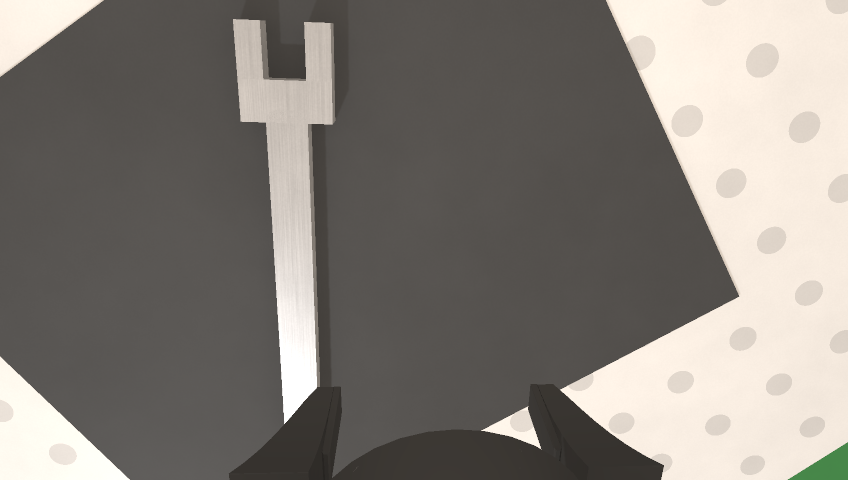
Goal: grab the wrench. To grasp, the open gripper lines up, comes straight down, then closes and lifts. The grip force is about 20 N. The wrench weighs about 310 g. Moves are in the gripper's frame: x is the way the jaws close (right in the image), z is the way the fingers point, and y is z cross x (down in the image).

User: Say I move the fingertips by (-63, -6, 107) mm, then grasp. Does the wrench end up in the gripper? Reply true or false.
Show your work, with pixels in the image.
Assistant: Open fingertips: (225, 243) and (343, 243)
Their height above the table: 6 mm
Way in: clear.
The fingers overlap it by 4 mm from their tips.
Width at the pads: 17 mm
Once gripped, the pads press on it head-on.
Weight: about 310 g
Center of mass: (294, 240), 1 mm horizontally from the middle of where it's gripped
The pads can hold that.
Answer: true

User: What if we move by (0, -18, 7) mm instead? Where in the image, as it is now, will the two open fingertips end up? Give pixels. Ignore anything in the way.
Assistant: (341, 329) and (528, 327)
